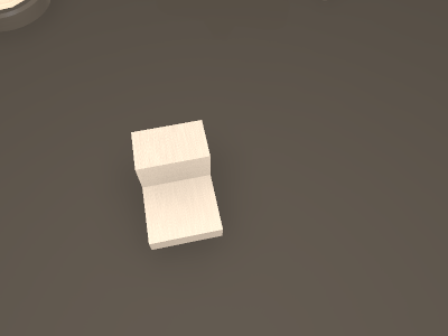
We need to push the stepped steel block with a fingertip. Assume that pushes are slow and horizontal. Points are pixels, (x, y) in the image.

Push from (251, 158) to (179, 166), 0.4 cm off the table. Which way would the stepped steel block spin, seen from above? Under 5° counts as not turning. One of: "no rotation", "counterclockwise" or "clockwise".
counterclockwise
